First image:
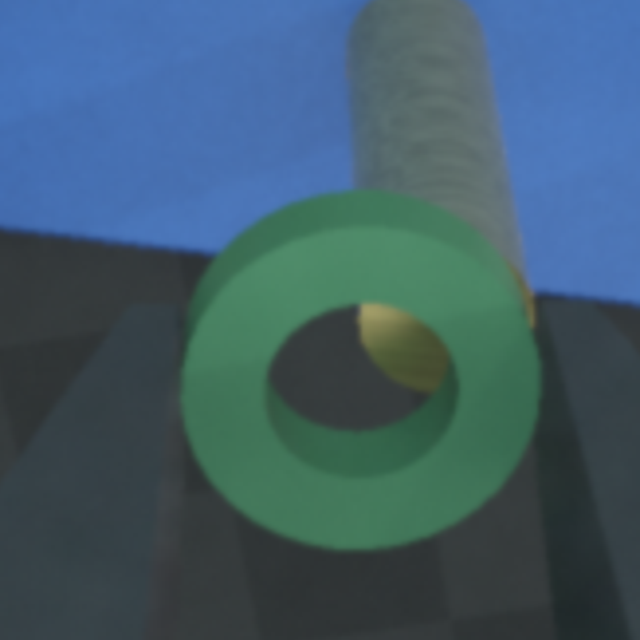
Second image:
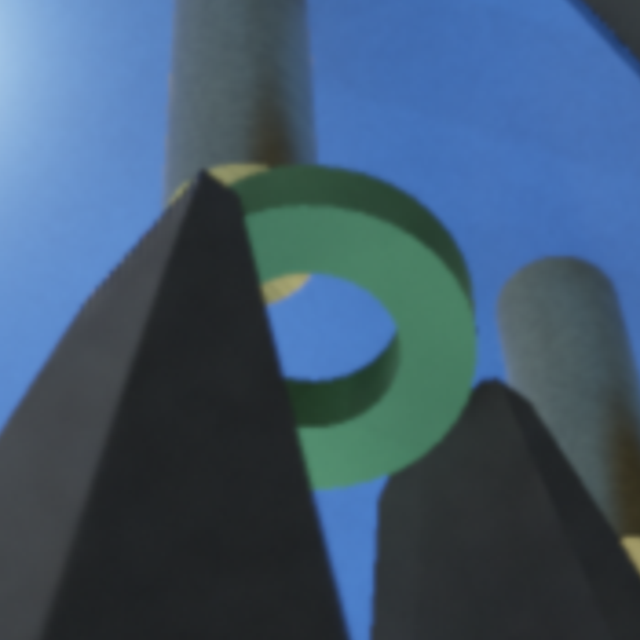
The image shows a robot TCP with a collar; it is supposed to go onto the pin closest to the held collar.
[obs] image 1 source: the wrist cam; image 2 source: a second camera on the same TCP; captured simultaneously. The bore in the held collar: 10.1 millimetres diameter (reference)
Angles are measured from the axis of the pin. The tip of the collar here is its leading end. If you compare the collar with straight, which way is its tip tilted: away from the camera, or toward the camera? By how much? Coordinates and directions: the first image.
Away from the camera, 3 degrees

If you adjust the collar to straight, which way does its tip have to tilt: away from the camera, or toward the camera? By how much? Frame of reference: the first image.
Toward the camera, 3 degrees

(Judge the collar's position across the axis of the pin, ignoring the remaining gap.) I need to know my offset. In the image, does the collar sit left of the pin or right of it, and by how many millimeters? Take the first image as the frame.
Left of it, 5.0 mm
